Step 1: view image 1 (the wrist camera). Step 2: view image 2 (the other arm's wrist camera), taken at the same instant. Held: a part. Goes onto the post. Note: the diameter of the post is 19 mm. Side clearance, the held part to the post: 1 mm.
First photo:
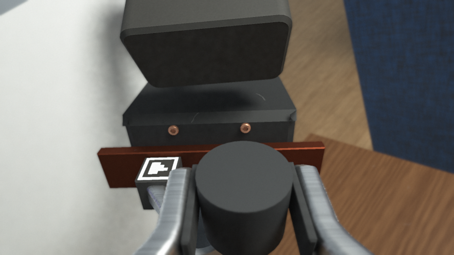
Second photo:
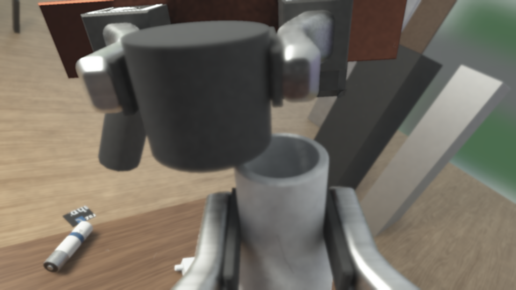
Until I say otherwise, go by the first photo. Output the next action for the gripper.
Shift the part 13.1 mm left and 2.7 mm farther from the camera. Then slide it straight on.
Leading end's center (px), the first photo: [243, 220]
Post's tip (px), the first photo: [200, 223]
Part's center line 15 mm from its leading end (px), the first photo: [243, 185]
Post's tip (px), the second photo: [280, 154]
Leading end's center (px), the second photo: [212, 138]
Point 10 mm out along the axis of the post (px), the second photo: [279, 108]
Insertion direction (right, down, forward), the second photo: [0.05, 0.86, 0.51]
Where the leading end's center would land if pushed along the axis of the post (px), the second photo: [215, 153]
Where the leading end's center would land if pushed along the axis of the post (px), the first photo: [243, 227]
